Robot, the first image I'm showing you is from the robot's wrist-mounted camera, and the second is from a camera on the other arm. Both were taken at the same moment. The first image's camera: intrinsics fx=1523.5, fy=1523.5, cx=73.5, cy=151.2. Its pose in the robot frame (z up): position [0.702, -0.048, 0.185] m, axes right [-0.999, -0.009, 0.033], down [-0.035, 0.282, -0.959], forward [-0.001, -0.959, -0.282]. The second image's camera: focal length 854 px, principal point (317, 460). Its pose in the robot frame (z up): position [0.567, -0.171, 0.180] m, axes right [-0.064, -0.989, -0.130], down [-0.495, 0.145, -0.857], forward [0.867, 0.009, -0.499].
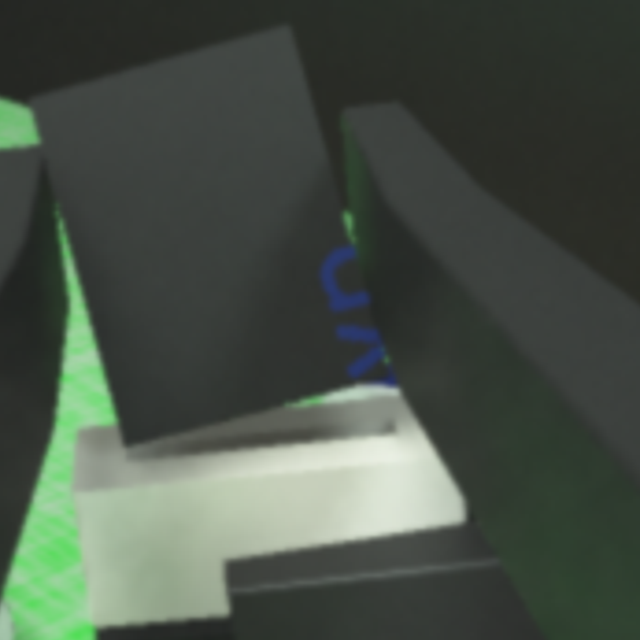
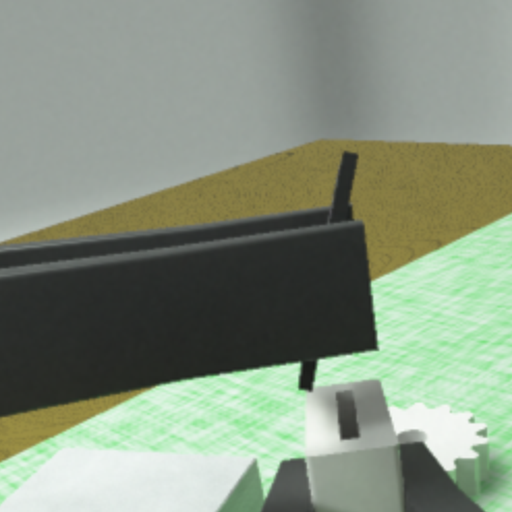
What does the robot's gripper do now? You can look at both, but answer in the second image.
Swing the held workpiece's tail end 19° left and 9° closer to the camera, pivoting on its leading end. Shift the held workpiece 6 mm right. Then slide it straight in.
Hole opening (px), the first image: (259, 440)
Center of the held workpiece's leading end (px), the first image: (256, 412)
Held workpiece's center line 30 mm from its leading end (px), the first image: (163, 83)
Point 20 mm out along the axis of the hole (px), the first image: (237, 237)
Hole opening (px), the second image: (346, 412)
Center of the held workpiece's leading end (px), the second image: (305, 381)
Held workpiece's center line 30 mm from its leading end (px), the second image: (344, 179)
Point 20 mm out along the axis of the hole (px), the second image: (329, 282)
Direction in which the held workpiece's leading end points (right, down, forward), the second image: [-0.19, 0.96, 0.19]
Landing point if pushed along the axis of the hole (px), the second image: (310, 417)
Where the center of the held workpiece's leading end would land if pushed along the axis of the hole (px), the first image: (262, 470)
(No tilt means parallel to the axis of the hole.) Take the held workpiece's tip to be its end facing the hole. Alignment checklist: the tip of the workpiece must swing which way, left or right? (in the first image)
left
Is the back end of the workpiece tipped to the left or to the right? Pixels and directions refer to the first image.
left
